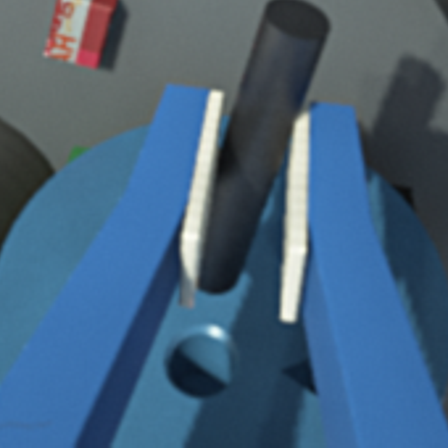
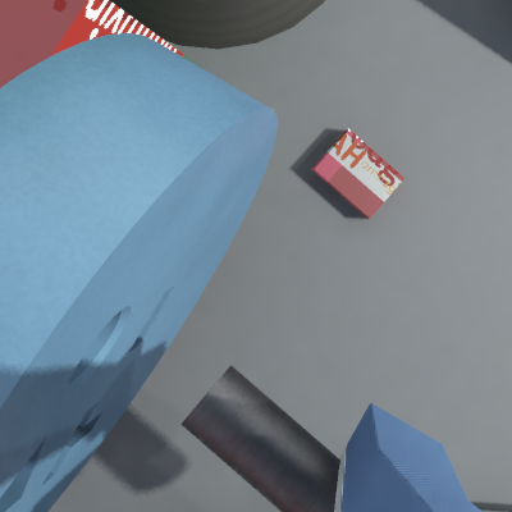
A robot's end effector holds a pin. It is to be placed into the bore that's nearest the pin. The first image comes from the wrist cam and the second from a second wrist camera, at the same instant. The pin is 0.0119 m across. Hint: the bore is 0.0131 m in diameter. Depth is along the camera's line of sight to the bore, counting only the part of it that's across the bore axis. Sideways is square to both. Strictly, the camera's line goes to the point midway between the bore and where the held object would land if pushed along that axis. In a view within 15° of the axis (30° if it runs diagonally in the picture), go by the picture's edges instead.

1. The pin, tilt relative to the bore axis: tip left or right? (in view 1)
left
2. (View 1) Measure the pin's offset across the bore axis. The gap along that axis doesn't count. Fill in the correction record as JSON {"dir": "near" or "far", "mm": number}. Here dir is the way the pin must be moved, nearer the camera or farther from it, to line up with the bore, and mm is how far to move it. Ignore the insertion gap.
{"dir": "near", "mm": 6.1}
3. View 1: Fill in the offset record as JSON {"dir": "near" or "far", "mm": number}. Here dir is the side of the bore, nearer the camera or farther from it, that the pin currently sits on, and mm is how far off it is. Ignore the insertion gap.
{"dir": "far", "mm": 6.1}
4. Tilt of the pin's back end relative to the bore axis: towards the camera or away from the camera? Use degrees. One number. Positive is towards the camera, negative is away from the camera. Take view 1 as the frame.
1
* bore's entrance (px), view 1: (202, 360)
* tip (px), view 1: (211, 267)
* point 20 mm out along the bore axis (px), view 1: (208, 287)
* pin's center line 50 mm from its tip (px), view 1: (279, 71)
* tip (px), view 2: (206, 393)
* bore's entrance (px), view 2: (100, 348)
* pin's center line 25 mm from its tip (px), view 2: (317, 490)
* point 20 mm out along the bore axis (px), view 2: (207, 410)
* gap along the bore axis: 18.2 mm
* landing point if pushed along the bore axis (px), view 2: (114, 340)
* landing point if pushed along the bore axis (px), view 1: (206, 332)
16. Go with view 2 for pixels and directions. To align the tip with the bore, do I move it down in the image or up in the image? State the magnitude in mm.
down, 2.1 mm
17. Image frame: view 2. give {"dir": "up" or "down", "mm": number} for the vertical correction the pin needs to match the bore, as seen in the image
{"dir": "down", "mm": 2.1}
